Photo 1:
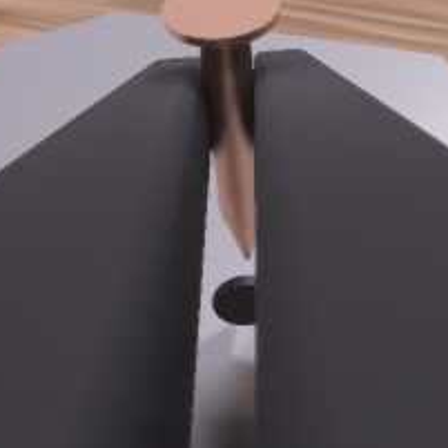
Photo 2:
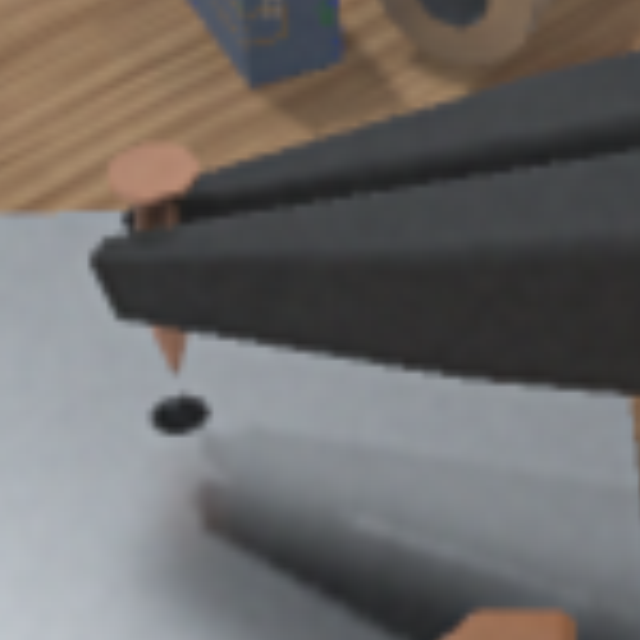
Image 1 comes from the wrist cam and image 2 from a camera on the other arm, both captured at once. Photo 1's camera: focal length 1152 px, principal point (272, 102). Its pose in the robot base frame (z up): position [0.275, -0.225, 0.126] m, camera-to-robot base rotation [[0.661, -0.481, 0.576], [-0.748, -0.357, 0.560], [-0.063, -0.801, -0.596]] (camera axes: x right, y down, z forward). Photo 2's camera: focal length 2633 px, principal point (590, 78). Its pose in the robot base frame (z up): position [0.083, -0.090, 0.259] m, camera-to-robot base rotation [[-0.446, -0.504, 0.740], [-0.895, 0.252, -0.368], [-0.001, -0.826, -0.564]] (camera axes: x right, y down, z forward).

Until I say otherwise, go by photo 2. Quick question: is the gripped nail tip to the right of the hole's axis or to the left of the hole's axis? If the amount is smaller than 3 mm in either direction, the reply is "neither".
neither
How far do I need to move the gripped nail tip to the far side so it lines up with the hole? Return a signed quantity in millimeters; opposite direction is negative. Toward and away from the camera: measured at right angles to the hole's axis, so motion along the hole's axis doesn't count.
-0.6
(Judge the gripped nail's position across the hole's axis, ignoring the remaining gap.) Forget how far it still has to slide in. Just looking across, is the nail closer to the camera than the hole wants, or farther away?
farther away
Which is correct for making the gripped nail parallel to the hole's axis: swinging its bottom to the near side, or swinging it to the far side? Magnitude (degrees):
0 degrees
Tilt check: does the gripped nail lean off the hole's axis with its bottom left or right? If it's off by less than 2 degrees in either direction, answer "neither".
neither
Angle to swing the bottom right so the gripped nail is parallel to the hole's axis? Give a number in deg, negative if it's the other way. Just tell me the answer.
0
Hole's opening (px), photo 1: (246, 299)
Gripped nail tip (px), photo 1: (247, 257)
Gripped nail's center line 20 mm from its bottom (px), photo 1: (232, 112)
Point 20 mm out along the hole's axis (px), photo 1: (231, 163)
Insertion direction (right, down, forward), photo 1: [0.06, 0.80, 0.60]
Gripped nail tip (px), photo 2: (176, 373)
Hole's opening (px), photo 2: (180, 414)
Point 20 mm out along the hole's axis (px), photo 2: (165, 294)
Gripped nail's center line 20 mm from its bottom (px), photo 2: (162, 251)
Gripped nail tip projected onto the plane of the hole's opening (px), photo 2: (181, 411)
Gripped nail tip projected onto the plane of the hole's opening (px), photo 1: (251, 298)
